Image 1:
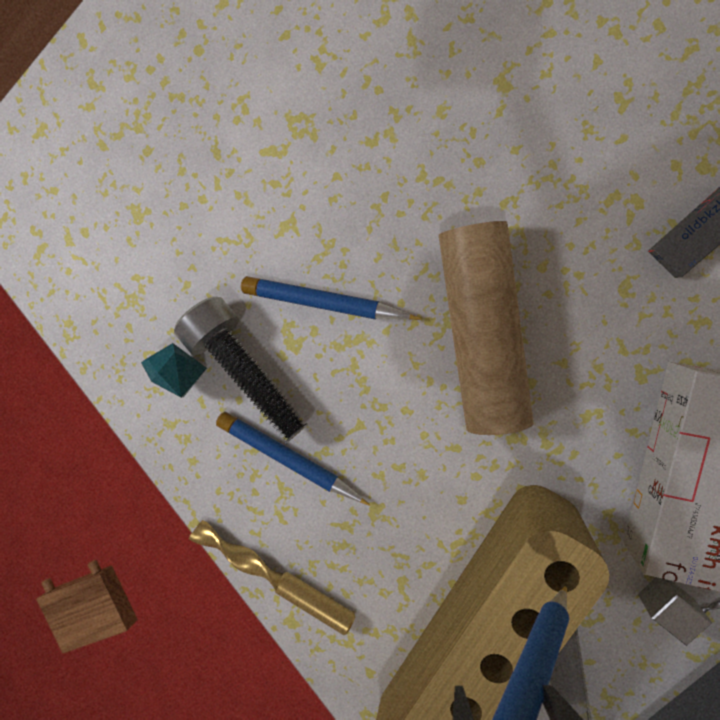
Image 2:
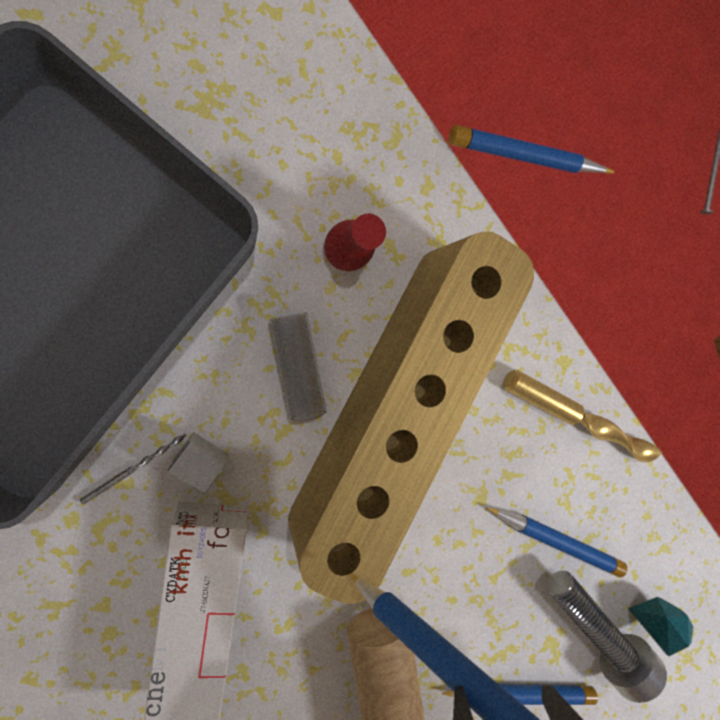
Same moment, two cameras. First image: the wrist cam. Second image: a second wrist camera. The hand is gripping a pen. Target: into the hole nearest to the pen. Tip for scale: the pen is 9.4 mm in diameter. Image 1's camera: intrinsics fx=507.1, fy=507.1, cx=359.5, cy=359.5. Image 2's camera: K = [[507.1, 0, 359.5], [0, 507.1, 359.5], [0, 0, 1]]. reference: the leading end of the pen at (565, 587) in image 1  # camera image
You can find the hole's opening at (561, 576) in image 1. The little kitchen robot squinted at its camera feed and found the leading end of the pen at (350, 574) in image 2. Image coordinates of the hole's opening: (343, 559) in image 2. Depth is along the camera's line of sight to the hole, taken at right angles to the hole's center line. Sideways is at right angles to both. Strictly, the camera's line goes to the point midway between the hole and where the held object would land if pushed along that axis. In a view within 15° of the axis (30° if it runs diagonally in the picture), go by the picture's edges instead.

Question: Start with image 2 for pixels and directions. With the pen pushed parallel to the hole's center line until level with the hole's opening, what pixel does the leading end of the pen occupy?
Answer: (345, 562)
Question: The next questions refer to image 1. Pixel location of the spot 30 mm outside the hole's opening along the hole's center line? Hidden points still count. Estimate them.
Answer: (577, 623)
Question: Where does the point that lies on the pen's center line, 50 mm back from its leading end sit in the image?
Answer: (537, 659)
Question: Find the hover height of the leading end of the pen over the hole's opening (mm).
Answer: 10 mm
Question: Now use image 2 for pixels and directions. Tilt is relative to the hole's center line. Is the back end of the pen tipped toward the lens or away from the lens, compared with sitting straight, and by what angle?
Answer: Away from the lens, 11.1°
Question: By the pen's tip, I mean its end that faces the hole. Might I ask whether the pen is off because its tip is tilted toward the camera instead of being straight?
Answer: Yes
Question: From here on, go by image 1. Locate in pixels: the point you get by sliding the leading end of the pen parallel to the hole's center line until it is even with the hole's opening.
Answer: (560, 573)
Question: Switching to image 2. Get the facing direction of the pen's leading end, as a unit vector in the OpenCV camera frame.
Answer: [-0.54, -0.12, 0.84]
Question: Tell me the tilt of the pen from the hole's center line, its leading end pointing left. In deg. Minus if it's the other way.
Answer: +16.3
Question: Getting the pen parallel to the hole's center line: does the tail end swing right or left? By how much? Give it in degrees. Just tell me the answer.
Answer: left, 16.3°
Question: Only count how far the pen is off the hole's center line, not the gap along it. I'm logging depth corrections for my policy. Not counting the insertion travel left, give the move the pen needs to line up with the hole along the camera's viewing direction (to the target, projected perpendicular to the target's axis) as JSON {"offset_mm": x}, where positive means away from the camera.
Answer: {"offset_mm": -2}
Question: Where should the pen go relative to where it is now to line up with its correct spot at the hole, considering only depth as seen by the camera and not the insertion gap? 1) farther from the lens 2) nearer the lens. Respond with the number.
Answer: 2
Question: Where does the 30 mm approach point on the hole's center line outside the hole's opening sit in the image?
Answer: (361, 598)
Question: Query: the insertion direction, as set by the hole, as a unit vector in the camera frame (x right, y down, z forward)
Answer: [-0.23, -0.06, 0.97]
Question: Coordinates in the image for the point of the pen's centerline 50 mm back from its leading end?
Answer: (437, 653)
